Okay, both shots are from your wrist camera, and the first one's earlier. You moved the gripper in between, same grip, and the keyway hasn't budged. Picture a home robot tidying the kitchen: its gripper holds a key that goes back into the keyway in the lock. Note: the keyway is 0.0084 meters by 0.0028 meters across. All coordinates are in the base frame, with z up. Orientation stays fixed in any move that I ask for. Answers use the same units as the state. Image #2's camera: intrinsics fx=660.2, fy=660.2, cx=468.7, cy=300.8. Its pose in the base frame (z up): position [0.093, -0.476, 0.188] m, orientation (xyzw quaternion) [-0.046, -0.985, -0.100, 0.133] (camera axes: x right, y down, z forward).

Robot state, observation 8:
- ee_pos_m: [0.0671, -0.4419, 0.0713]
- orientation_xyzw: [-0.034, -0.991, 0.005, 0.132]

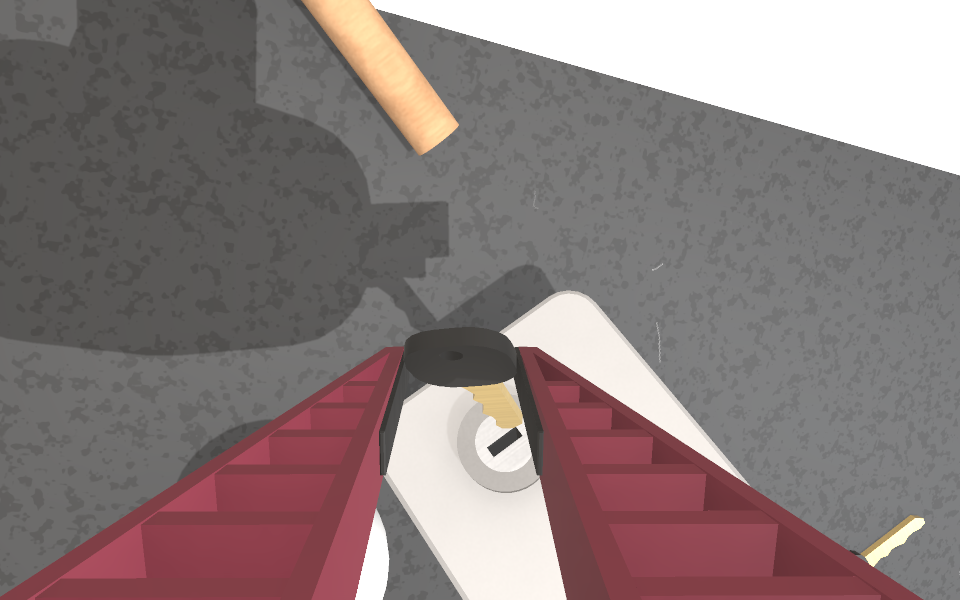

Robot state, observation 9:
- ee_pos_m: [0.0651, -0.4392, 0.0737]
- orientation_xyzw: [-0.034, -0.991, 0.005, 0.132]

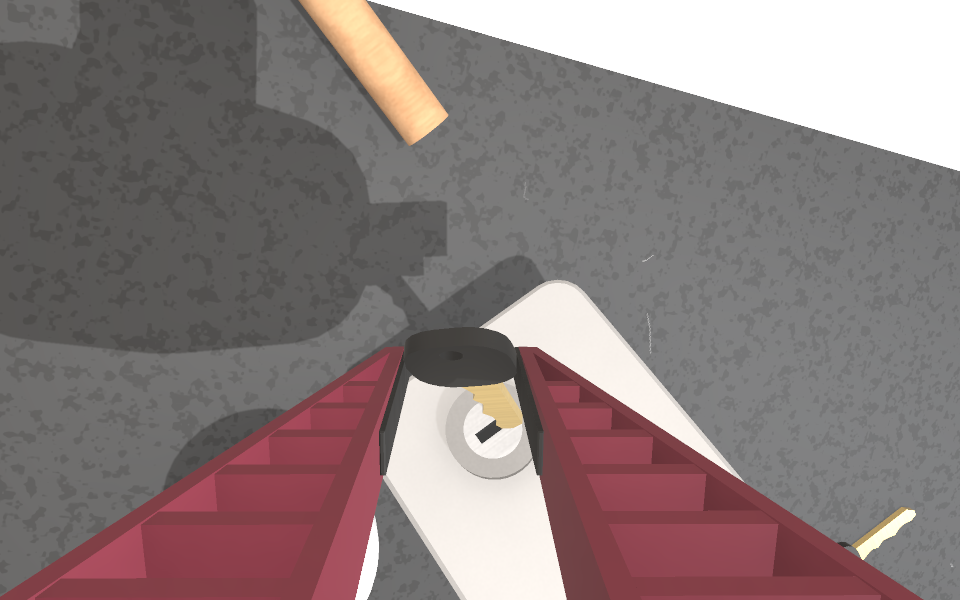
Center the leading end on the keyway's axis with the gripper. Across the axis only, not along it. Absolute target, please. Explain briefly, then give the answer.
Now at [0.0651, -0.4392, 0.0737]
Move by [0.0036, 0.0000, -0.0012]
x: 0.0651 + 0.0036 = 0.0687
y: -0.4392 + 0.0000 = -0.4392
z: 0.0737 - 0.0012 = 0.0725
Answer: [0.0687, -0.4392, 0.0725]
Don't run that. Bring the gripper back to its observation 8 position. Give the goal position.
[0.0671, -0.4419, 0.0713]
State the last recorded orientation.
[-0.034, -0.991, 0.005, 0.132]
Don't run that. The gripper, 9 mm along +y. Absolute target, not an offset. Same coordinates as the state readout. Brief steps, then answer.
Now at [0.0651, -0.4392, 0.0737]
Move by [0.0000, 0.0090, 0.0000]
x: 0.0651 + 0.0000 = 0.0651
y: -0.4392 + 0.0090 = -0.4302
z: 0.0737 + 0.0000 = 0.0737
Answer: [0.0651, -0.4302, 0.0737]
